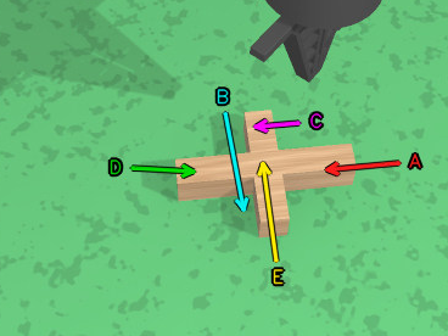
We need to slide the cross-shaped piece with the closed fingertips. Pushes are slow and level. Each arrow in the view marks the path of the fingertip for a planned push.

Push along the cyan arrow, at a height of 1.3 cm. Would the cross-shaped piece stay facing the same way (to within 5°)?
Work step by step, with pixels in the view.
The push goes from (225, 113) to (243, 209).
In the view, it goes mostly down.
The center of mass is at (265, 172).
The push's line passes left of the center of mass.
Pushing down, left of the center of mass, turns it counterclockwise.
Answer: No
